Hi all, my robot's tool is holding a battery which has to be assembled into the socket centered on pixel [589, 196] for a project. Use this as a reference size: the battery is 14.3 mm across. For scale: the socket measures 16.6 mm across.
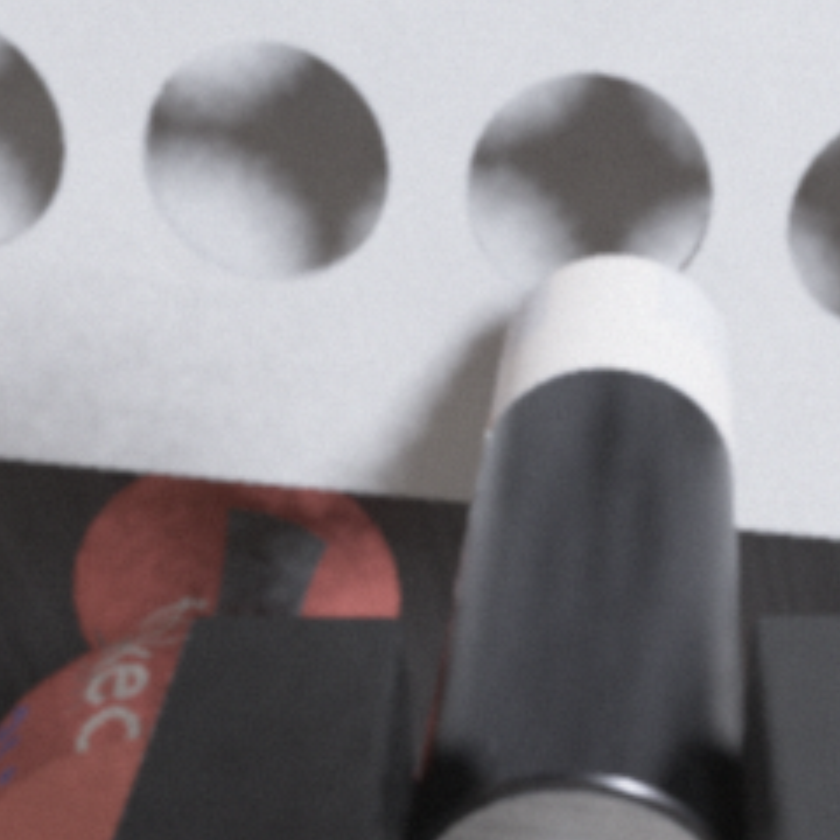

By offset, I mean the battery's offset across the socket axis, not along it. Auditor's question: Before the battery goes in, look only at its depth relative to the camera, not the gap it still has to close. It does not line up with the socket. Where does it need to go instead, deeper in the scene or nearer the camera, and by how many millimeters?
Nearer the camera, 7.2 mm

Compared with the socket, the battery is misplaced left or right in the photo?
Right

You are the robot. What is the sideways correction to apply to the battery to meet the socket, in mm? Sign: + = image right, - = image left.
-2.5 mm

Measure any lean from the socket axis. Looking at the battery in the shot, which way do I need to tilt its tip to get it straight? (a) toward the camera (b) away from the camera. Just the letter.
b
